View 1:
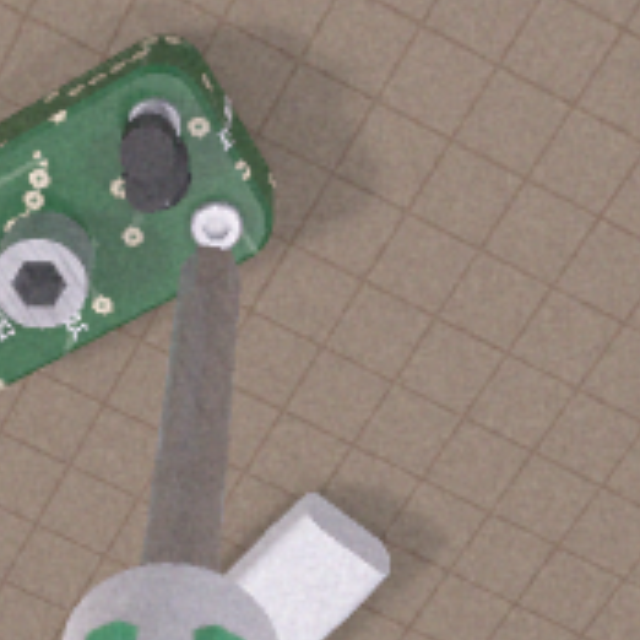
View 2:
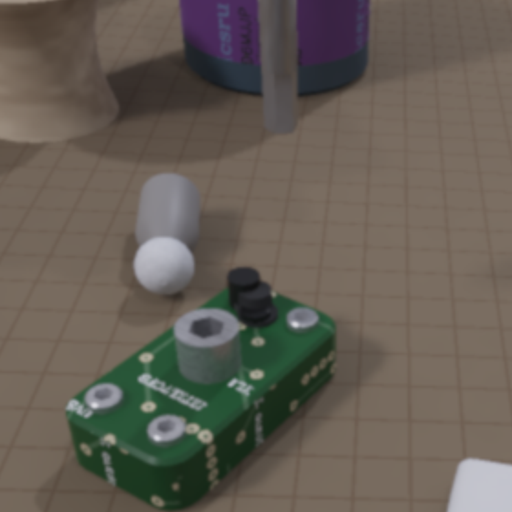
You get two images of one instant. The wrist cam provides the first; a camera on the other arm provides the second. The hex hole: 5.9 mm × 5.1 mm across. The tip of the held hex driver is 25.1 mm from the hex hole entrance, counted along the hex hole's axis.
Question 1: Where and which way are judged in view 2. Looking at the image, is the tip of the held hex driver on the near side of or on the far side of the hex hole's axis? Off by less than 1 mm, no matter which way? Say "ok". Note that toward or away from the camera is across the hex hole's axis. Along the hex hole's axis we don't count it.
far side
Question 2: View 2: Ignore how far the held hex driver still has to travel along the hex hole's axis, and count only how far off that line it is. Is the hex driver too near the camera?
No
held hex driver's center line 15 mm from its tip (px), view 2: (278, 34)
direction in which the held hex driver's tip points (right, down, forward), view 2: [-0.08, 0.77, 0.64]
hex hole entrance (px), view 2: (206, 327)
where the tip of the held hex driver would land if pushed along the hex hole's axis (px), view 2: (285, 261)
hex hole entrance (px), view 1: (39, 284)
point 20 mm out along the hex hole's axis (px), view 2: (195, 217)
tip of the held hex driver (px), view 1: (211, 269)
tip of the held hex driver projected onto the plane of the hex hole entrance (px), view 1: (221, 168)
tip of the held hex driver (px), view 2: (281, 128)
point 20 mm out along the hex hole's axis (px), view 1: (15, 369)
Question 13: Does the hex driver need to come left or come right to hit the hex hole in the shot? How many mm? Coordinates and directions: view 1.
Left, 15.8 mm
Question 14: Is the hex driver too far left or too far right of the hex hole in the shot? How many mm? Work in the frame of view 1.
Right, 15.8 mm
